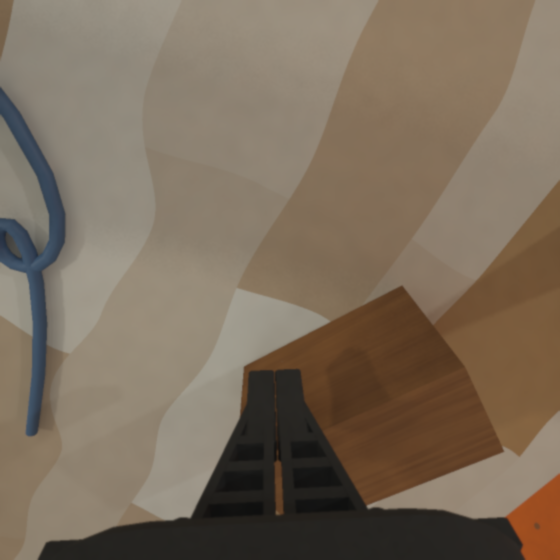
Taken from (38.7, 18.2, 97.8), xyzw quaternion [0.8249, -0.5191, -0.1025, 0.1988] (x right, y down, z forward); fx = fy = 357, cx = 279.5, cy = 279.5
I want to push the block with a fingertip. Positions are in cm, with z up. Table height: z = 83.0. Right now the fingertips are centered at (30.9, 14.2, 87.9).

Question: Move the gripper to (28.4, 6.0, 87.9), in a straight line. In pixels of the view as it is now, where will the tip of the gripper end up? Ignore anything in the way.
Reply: (418, 480)

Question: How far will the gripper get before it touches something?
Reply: About 1.3 cm

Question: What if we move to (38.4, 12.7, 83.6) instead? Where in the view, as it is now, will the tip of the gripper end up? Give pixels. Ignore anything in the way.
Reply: (387, 182)

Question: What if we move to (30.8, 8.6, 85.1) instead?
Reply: (379, 379)

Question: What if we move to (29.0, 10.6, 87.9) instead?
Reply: (334, 442)

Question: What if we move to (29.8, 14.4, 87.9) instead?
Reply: (255, 400)

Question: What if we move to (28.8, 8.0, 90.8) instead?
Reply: (411, 540)

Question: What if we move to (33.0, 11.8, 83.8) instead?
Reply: (339, 302)

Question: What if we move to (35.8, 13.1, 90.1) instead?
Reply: (395, 318)

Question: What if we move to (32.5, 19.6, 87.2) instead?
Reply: (145, 276)
